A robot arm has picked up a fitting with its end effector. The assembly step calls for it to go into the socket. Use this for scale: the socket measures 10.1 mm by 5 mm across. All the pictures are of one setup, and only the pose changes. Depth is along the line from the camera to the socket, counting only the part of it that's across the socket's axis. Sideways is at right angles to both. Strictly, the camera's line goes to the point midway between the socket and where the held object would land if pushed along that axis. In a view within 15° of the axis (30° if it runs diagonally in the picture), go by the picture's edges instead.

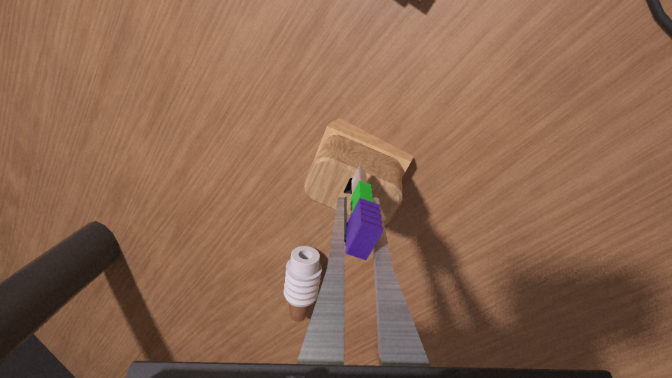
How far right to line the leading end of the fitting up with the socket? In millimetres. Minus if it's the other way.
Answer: -2.5
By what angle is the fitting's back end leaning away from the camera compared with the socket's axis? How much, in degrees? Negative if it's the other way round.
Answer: 1
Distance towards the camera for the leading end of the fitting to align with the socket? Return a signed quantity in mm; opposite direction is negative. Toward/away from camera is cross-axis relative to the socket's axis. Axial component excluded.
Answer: -12.5
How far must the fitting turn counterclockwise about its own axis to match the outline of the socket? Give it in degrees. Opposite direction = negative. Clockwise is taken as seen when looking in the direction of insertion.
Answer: 0
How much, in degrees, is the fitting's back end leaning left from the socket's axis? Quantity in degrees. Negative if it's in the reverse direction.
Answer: -8
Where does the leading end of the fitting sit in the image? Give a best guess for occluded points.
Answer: (359, 174)

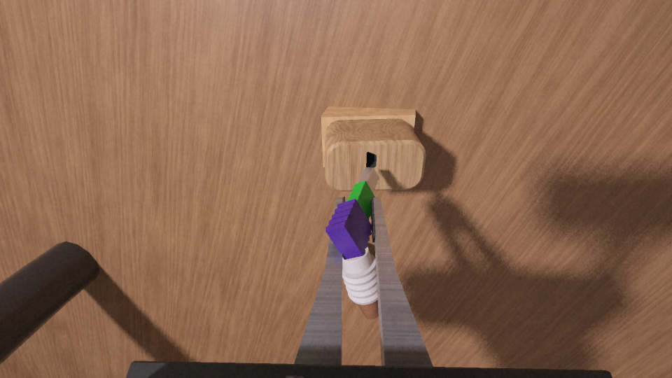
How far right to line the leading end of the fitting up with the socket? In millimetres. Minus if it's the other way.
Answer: 1.0
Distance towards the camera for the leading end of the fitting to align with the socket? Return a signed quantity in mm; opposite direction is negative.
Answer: 1.5
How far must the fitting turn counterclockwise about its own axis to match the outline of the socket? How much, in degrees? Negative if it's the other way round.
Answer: -29
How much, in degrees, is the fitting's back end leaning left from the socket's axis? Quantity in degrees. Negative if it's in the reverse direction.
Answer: 19
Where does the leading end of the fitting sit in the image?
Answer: (372, 173)

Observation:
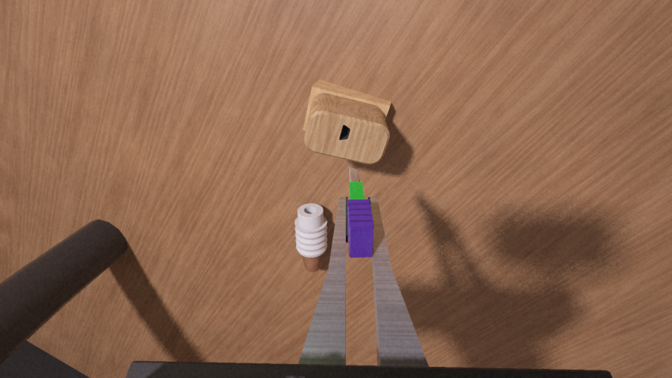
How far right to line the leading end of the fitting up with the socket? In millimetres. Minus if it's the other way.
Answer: -3.0
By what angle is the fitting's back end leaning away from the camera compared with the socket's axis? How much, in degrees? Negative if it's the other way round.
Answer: -2
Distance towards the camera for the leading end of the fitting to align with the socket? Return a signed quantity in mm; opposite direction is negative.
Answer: 1.4
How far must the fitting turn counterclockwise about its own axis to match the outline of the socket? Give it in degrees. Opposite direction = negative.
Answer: -15
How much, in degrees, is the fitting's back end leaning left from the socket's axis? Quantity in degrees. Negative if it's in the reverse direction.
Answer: -1
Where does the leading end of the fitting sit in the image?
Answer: (353, 175)

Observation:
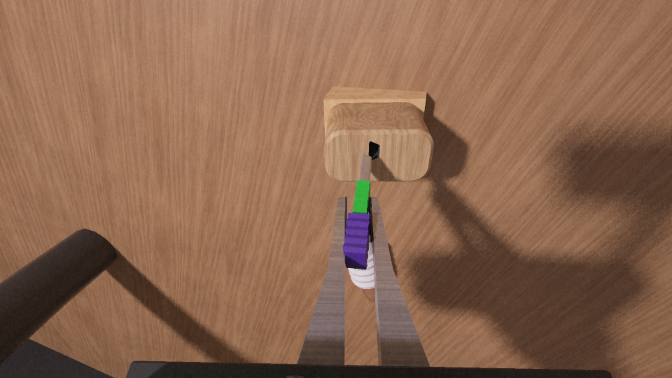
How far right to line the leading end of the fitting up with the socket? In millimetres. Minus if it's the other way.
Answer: 3.8
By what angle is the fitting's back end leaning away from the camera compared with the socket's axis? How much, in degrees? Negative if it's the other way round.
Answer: 18
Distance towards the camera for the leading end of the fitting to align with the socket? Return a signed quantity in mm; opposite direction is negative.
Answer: 2.1
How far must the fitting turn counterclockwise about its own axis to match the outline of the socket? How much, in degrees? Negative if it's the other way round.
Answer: -2
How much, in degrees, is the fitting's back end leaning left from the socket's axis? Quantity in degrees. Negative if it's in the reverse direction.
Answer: 10
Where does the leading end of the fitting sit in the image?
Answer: (366, 160)

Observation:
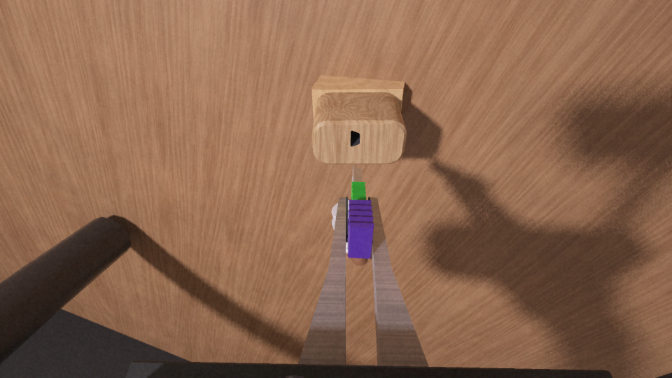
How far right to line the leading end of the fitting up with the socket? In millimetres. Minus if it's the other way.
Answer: 0.2
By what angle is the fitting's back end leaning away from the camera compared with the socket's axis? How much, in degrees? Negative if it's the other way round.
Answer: -9
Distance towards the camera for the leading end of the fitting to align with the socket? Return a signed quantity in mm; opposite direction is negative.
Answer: 2.7
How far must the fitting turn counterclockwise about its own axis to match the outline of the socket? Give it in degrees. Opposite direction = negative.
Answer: 2
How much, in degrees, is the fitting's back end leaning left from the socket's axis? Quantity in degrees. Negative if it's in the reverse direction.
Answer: 0
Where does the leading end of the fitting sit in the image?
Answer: (356, 174)

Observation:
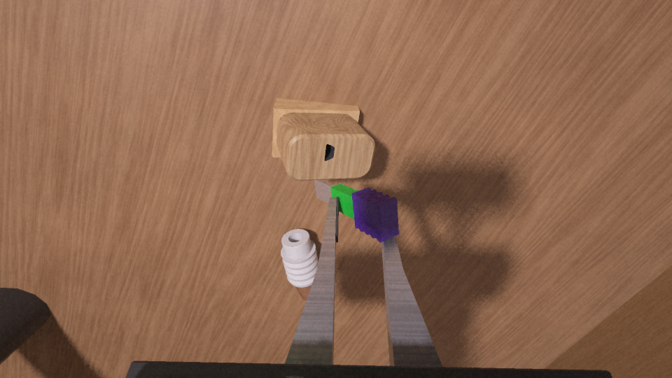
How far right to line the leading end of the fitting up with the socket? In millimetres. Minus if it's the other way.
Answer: 13.3
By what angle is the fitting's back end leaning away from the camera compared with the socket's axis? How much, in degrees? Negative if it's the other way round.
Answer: -5
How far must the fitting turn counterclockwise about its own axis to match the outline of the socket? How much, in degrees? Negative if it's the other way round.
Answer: -8
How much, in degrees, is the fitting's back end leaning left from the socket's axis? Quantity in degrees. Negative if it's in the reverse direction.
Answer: -21
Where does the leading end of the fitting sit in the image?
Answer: (319, 187)

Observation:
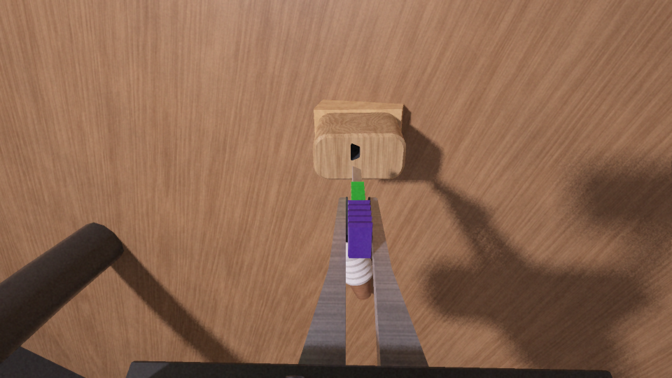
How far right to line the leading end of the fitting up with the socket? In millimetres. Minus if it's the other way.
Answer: 0.0
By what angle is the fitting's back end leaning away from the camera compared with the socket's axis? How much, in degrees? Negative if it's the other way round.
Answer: 0
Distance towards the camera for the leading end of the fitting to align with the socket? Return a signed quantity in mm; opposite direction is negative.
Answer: 0.0
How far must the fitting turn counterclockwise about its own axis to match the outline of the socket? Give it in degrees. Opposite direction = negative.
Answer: 0
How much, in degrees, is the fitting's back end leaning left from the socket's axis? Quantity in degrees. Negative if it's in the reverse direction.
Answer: 0
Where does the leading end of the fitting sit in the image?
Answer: (356, 174)

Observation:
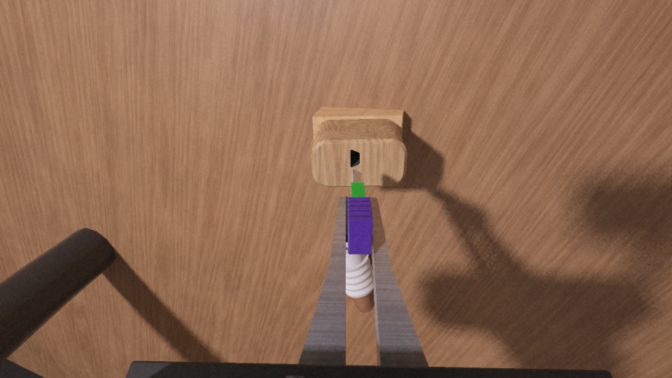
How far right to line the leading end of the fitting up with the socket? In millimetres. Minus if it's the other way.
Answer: -0.2
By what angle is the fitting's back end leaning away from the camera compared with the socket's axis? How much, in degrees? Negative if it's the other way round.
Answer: -3
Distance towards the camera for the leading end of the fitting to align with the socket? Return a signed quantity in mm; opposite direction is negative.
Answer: 1.5
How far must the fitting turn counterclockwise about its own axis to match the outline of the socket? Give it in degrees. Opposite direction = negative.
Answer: 1
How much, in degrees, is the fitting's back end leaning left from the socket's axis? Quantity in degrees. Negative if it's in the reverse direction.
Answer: 0
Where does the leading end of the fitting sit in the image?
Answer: (356, 178)
